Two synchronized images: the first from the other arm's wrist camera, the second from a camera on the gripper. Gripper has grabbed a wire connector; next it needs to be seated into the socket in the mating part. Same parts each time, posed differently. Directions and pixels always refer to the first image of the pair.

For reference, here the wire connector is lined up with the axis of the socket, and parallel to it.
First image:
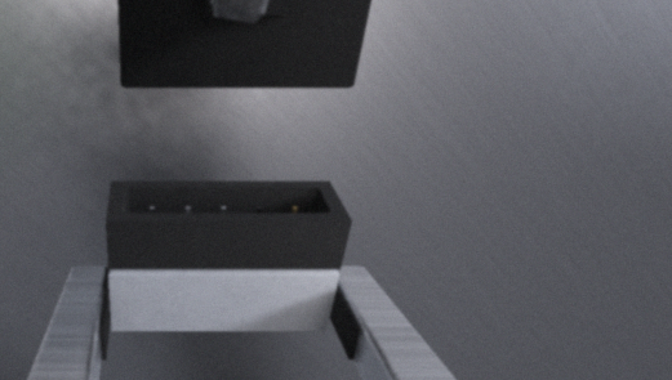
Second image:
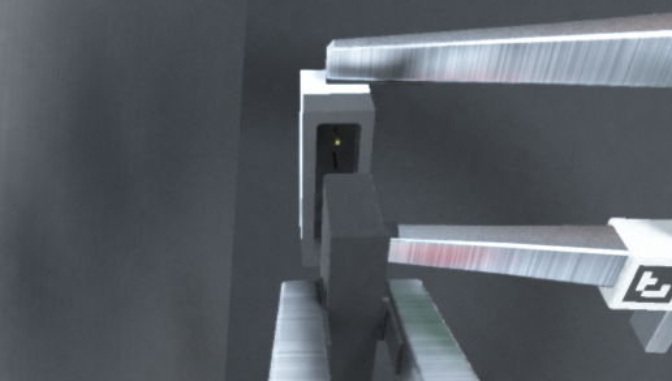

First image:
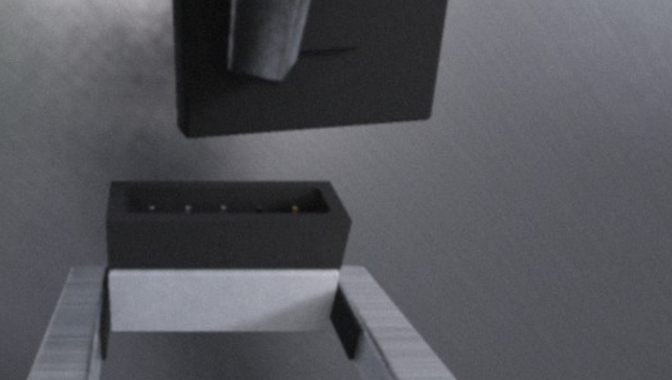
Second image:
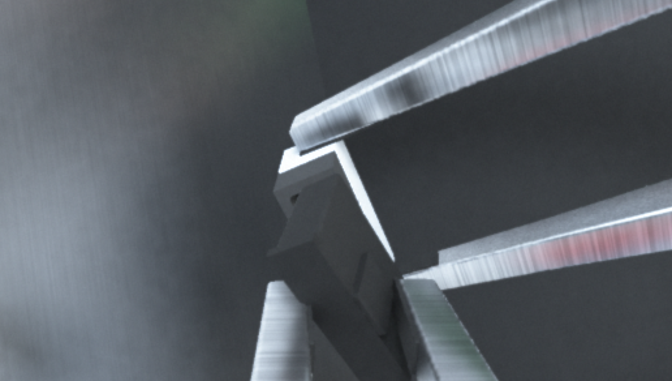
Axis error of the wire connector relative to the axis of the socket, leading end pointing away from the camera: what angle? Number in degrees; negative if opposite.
-10
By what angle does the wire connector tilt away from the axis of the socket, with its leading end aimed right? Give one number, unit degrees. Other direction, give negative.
5
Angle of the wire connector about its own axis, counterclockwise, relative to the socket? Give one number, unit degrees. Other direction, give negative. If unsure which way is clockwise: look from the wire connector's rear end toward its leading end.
6
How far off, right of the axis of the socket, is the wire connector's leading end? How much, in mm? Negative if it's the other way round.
9.9

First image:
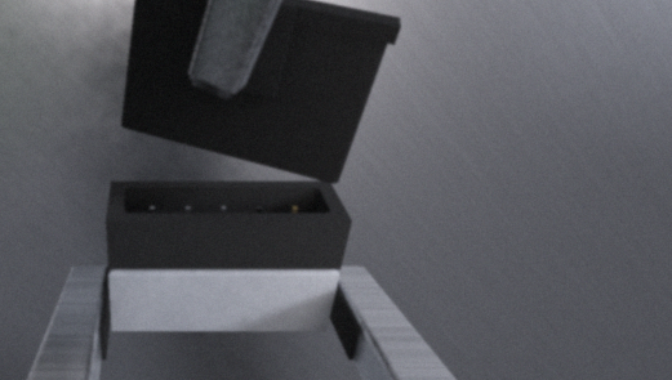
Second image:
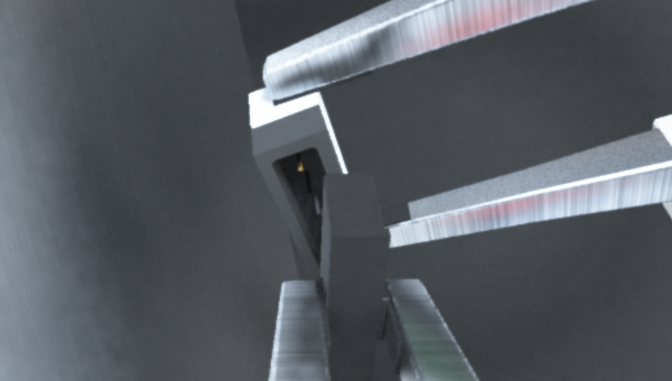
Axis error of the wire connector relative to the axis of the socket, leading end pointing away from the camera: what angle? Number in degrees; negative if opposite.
-2
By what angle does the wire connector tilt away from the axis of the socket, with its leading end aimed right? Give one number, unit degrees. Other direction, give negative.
-8
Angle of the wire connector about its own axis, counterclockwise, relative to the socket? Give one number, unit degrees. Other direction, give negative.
-20
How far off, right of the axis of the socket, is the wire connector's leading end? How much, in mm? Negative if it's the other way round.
0.3
